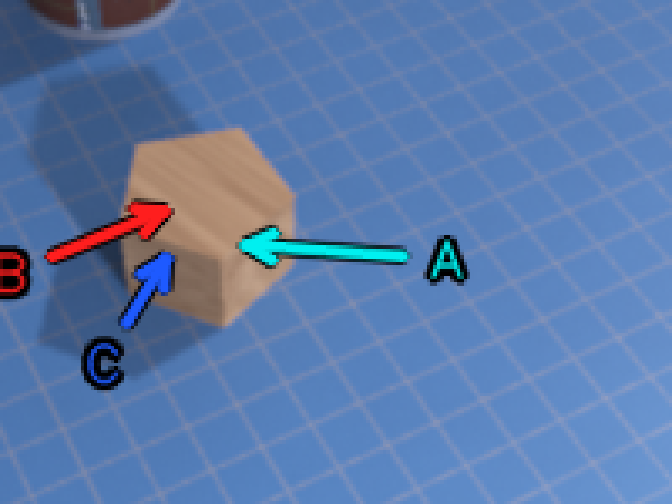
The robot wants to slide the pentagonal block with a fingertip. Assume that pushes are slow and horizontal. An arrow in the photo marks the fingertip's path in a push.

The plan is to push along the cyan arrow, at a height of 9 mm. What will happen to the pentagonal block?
It slides along with almost no turn.
